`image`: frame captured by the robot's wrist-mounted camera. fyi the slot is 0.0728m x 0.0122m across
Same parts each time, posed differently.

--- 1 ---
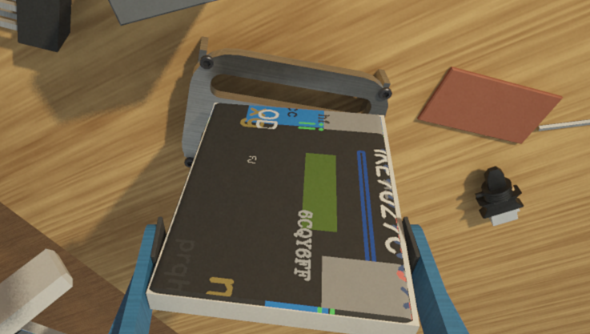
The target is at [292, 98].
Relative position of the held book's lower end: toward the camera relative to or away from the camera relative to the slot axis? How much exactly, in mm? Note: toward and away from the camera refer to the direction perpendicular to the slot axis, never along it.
toward, 0.4 mm

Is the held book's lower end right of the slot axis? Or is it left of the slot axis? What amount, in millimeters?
right, 0.2 mm

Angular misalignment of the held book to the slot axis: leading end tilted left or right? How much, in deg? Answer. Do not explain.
right, 8 degrees

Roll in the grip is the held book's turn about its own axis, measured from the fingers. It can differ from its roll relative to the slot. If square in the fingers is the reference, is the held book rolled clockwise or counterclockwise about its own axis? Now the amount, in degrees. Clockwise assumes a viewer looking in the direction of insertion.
0 degrees
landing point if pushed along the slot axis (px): [292, 97]
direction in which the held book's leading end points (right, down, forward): [0.13, -0.63, 0.76]

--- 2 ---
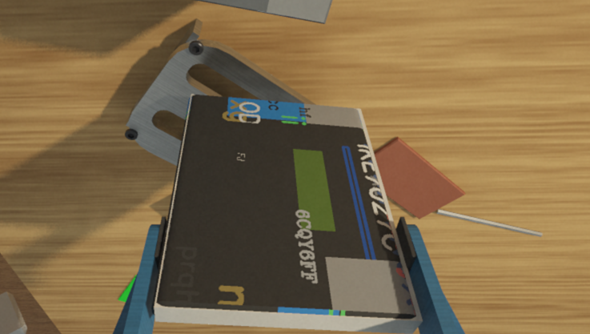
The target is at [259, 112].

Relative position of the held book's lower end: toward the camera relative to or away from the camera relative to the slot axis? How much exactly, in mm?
toward, 9.4 mm

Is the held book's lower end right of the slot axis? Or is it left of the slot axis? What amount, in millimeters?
right, 6.4 mm

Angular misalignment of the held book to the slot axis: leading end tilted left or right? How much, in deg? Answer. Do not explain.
left, 1 degree

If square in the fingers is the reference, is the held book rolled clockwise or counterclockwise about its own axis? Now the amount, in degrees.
clockwise, 6 degrees
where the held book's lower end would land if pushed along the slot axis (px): [274, 95]
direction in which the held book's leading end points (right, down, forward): [0.00, -0.68, 0.73]

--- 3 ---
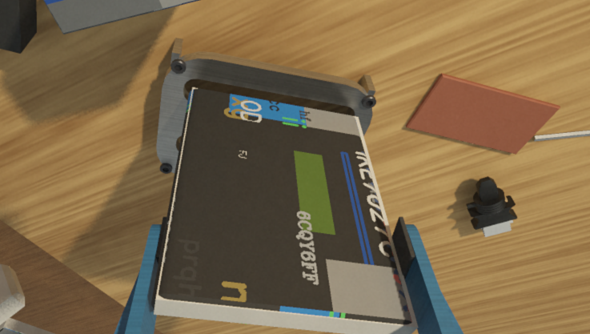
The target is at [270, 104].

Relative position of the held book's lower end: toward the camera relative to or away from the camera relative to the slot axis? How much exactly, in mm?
away, 0.3 mm

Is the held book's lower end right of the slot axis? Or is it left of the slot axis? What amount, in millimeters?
right, 1.2 mm

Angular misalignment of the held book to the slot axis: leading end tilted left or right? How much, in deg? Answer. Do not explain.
0 degrees

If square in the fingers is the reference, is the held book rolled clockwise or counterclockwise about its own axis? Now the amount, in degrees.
clockwise, 12 degrees
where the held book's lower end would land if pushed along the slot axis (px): [273, 105]
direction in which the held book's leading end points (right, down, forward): [0.00, -0.68, 0.74]

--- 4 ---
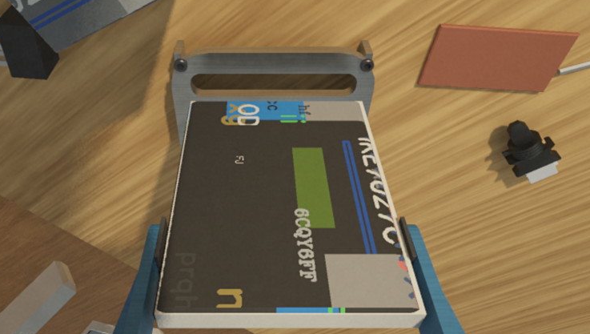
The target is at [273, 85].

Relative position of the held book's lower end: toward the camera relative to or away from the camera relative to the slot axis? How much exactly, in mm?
0.0 mm

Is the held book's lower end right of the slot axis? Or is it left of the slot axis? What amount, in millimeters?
0.0 mm

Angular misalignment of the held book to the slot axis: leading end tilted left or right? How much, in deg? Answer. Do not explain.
0 degrees

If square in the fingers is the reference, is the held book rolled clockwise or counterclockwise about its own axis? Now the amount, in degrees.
0 degrees
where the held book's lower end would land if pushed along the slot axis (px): [273, 85]
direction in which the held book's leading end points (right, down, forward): [0.00, -0.68, 0.73]

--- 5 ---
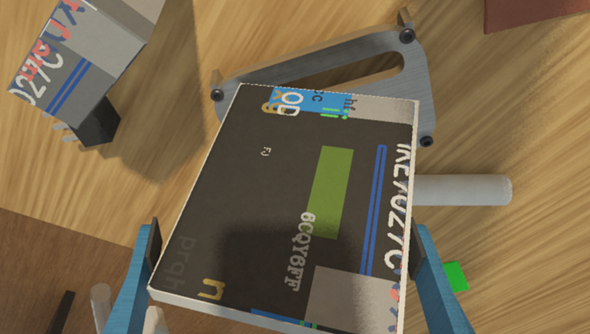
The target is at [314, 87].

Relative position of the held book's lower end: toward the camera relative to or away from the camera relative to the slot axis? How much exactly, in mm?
toward, 1.3 mm

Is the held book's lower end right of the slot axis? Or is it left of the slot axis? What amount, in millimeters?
right, 3.2 mm

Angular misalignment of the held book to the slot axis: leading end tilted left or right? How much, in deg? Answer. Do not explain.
right, 15 degrees

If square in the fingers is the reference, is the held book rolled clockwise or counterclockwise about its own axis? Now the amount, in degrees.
counterclockwise, 7 degrees
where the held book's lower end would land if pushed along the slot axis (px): [321, 83]
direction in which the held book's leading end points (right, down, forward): [0.28, -0.74, 0.61]

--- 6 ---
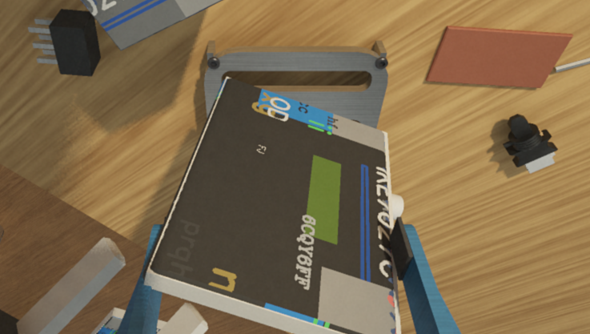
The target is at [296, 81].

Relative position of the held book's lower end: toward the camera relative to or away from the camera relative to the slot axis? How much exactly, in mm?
toward, 9.4 mm

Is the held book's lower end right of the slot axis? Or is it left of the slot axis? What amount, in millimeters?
right, 1.3 mm

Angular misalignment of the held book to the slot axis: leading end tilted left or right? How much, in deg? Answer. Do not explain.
right, 10 degrees

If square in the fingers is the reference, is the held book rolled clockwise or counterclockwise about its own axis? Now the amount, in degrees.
clockwise, 16 degrees
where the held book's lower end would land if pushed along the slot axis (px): [296, 64]
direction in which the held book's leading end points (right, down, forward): [0.18, -0.66, 0.73]

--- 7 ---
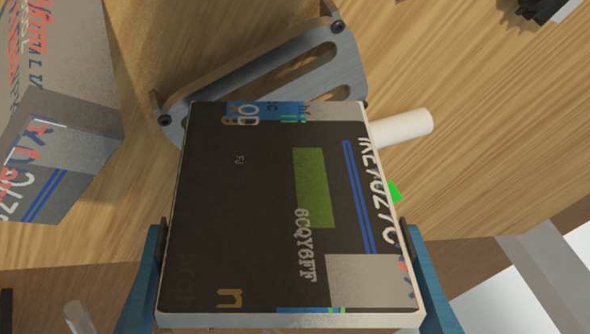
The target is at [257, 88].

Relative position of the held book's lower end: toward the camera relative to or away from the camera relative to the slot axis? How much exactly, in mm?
away, 3.2 mm

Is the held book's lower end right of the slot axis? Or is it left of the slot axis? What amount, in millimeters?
right, 3.1 mm

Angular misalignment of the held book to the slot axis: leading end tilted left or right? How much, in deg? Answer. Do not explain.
right, 13 degrees

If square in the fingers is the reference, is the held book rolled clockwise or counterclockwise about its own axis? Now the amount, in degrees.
0 degrees
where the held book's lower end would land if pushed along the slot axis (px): [266, 90]
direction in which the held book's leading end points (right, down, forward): [0.00, -0.68, 0.73]

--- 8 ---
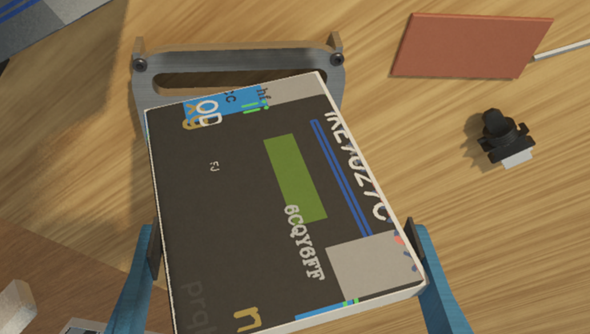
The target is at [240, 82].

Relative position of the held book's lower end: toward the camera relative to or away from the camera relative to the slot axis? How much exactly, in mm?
toward, 1.8 mm

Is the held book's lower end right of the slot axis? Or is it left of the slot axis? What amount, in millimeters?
left, 3.4 mm

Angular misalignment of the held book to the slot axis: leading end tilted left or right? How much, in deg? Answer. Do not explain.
left, 11 degrees

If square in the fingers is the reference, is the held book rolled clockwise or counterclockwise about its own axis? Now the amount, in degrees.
counterclockwise, 4 degrees
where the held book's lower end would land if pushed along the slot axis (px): [231, 79]
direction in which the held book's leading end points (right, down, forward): [-0.25, -0.75, 0.62]
